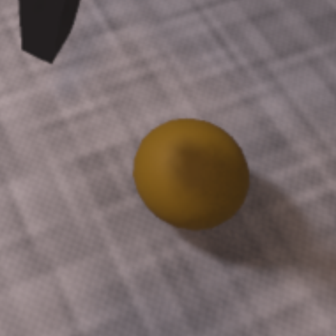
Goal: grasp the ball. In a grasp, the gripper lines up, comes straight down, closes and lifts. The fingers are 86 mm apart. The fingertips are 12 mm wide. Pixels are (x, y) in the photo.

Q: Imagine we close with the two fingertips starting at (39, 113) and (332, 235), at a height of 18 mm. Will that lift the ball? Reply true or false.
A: true
